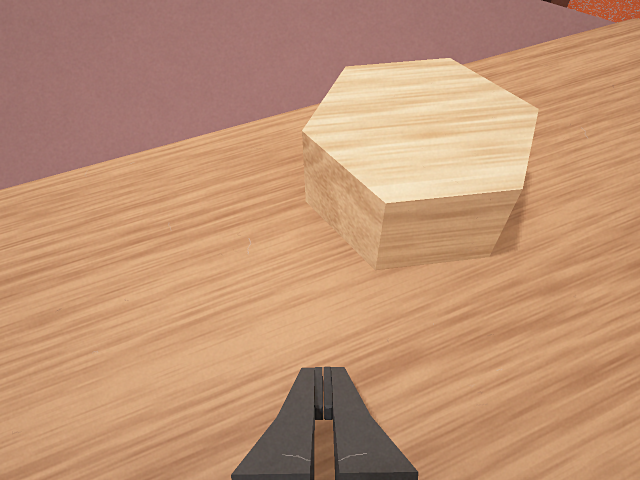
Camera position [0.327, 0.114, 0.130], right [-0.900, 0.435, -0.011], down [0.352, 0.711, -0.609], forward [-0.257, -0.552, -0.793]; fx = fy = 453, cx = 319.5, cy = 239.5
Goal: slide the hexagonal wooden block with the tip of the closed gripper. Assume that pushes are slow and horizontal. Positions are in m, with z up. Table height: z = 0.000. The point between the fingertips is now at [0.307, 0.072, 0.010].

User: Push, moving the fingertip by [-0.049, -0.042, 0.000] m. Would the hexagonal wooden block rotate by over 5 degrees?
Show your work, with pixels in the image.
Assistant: The push goes from [323, 372] to [396, 208].
In the image, it goes mostly up.
The center of mass is at [414, 158]. Projected to the push's height, it's at [411, 172].
The push's line passes through the center of mass.
Pushing up, through the center of mass, slides it with almost no turn.
Answer: No.

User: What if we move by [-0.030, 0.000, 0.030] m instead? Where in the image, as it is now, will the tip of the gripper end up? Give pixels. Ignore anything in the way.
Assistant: [435, 272]

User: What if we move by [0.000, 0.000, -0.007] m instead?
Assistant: [323, 382]
